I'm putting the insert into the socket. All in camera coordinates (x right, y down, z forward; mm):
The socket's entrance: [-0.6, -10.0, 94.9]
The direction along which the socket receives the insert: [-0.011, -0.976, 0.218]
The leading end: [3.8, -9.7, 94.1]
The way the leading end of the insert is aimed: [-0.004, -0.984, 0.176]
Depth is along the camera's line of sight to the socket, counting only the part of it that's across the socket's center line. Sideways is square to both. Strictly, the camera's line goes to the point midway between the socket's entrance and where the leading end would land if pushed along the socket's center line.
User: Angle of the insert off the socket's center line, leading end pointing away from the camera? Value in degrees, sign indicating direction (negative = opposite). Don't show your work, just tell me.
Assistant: -2
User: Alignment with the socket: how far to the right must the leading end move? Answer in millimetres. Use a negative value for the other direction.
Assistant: -4.4
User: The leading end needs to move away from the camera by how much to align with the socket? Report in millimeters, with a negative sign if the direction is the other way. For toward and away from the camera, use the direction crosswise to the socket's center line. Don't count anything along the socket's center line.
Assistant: 0.6
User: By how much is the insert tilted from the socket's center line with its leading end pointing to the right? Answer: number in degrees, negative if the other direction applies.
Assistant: 0
